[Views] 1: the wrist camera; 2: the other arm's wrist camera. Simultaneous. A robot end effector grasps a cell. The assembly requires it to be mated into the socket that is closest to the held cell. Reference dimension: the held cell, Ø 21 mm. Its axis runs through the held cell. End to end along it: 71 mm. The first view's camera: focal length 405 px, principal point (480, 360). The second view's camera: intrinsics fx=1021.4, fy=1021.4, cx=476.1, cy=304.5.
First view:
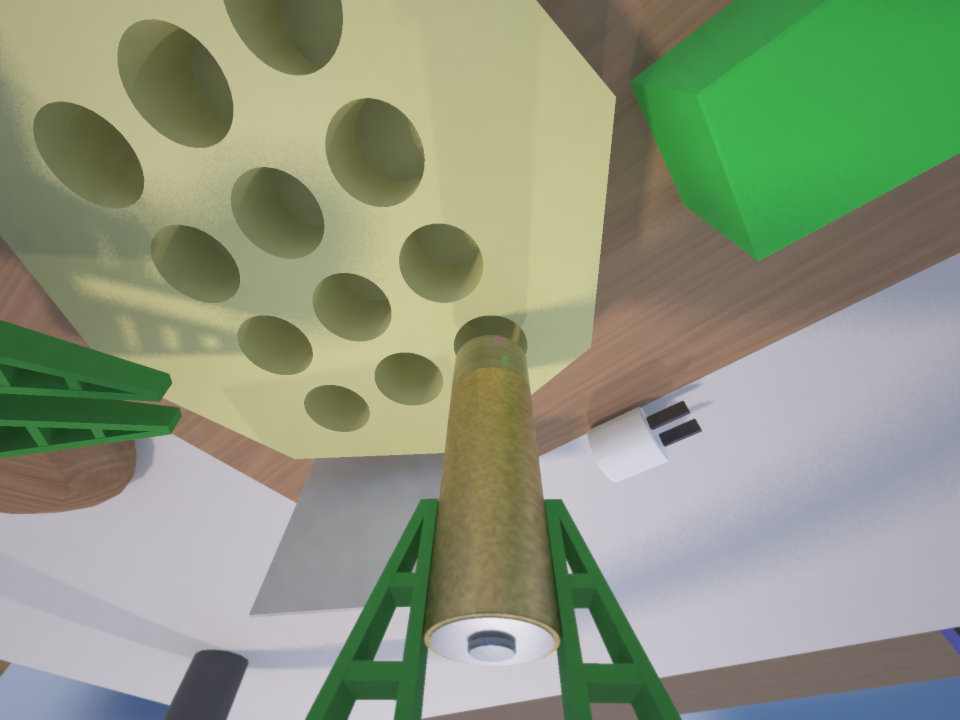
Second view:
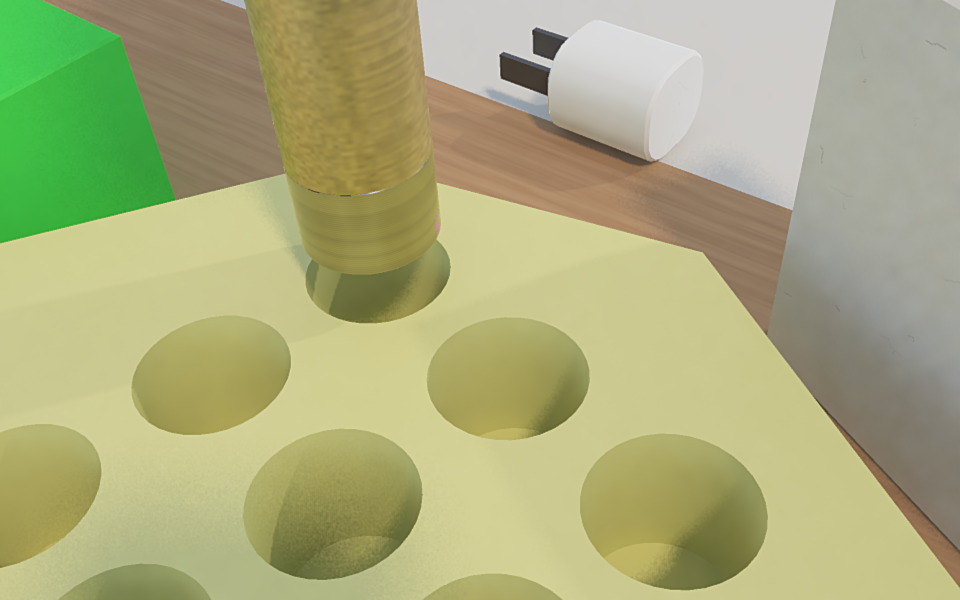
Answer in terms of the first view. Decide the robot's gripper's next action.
It's lined up and straight, so guide it straight in.
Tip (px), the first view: (490, 364)
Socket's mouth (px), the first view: (490, 347)
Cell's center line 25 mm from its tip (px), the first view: (491, 427)
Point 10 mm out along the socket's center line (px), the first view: (490, 367)
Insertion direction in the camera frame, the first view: [0.02, -0.60, 0.80]
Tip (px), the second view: (371, 228)
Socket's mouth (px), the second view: (378, 271)
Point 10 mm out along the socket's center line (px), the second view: (369, 222)
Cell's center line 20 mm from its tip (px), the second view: (351, 116)
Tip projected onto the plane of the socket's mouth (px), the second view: (378, 271)
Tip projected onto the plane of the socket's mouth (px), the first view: (490, 347)
